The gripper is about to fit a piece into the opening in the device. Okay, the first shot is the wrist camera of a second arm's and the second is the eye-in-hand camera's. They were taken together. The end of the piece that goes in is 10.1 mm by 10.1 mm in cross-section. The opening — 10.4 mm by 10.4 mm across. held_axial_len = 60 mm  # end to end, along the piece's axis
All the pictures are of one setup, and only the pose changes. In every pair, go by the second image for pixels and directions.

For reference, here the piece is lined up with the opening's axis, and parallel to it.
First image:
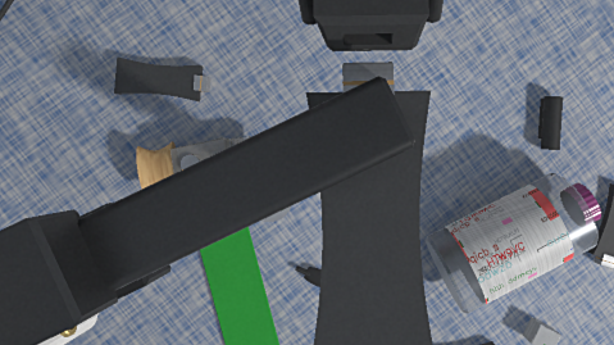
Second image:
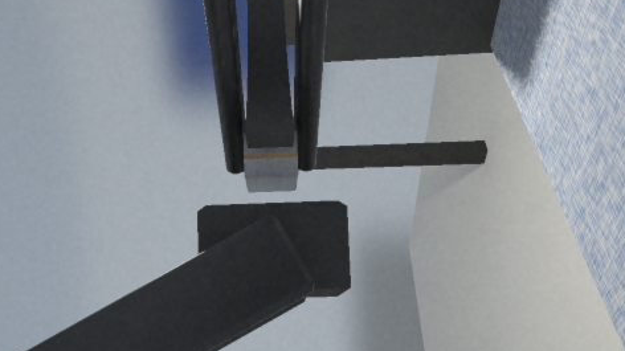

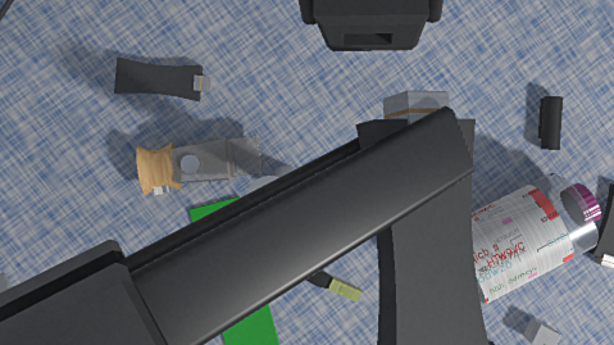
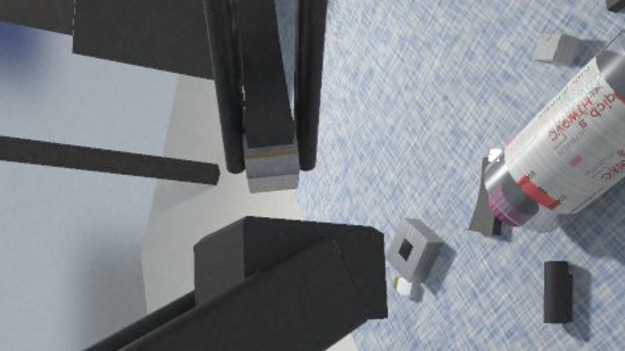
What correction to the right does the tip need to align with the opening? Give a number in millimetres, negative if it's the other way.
2

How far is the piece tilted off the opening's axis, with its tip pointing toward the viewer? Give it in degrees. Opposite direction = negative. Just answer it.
1.1

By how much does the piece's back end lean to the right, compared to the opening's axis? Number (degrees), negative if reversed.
-3.7

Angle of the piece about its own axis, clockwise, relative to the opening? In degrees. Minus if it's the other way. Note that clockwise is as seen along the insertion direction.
28.9

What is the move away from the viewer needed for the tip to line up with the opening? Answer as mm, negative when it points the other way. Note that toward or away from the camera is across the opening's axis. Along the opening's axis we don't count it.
-10

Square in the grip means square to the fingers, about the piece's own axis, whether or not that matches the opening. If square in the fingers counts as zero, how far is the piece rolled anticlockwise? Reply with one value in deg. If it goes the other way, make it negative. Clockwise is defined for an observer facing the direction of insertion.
0.0
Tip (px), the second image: (273, 184)

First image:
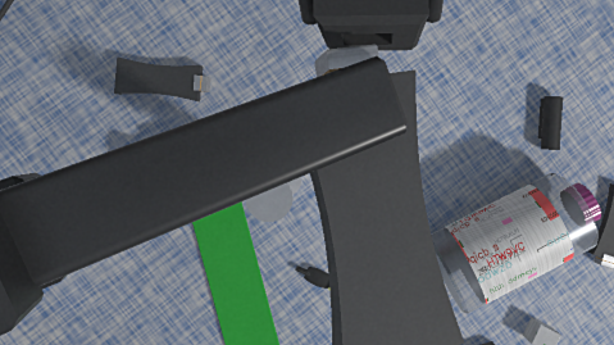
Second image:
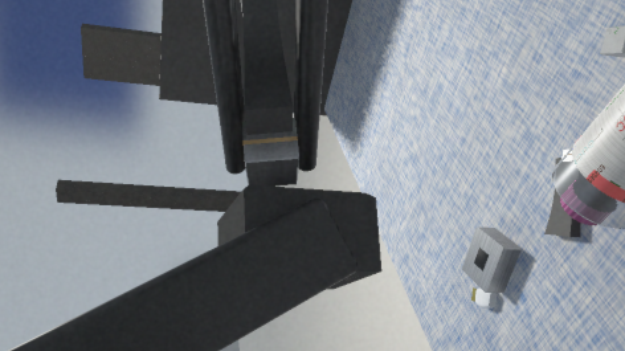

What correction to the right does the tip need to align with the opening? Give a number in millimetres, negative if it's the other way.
4

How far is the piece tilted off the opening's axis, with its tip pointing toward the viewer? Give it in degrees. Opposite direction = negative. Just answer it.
9.0

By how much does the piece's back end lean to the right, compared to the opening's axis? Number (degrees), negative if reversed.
-2.1

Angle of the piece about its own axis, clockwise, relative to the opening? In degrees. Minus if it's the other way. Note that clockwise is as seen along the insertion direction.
19.2

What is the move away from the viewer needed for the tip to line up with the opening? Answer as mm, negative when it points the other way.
6

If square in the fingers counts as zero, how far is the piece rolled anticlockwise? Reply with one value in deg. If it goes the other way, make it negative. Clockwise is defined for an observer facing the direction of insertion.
-0.3
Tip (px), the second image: (272, 174)

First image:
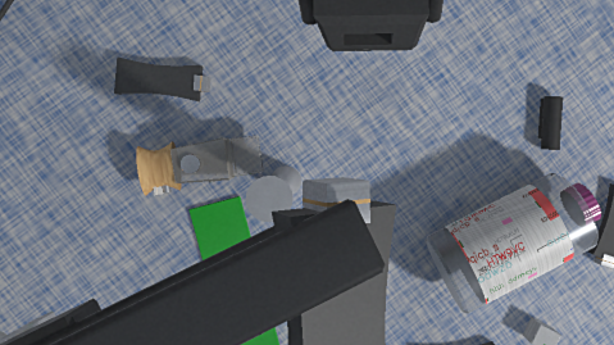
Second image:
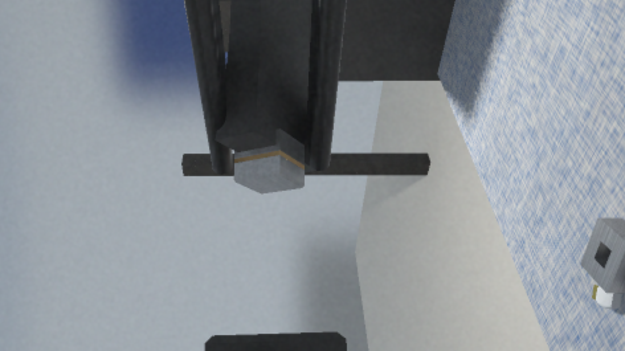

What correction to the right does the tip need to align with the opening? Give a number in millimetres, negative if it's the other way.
-1

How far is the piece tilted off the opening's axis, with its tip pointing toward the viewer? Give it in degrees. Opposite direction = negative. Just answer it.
-0.1

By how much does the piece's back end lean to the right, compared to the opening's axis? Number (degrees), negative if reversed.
2.6

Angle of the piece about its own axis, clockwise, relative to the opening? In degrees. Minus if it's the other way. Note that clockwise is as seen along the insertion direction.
35.0

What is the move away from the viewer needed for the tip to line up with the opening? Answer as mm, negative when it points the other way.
7

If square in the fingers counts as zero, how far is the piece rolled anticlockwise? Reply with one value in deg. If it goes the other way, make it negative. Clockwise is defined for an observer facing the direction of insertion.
-29.4
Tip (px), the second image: (269, 185)
